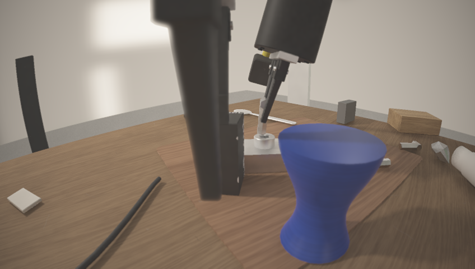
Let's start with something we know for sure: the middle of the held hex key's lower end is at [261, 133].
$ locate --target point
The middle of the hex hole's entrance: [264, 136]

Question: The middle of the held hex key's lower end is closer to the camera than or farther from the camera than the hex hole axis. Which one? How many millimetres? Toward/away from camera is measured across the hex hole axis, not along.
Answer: Can't tell exactly from this view: probably between 3.0 mm closer and 10.0 mm farther. I'd look again from closer, or from another side.

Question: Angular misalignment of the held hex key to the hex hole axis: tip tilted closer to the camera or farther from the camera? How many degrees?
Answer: Closer, 1°
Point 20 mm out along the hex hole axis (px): [264, 117]
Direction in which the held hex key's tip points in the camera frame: [-0.08, 0.94, 0.32]

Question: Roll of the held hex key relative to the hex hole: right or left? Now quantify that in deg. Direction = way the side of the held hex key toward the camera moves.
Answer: Hard to tell from this view: probably between 24° left and 24° right. A closer look or another angle would help.
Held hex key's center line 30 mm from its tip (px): [264, 104]
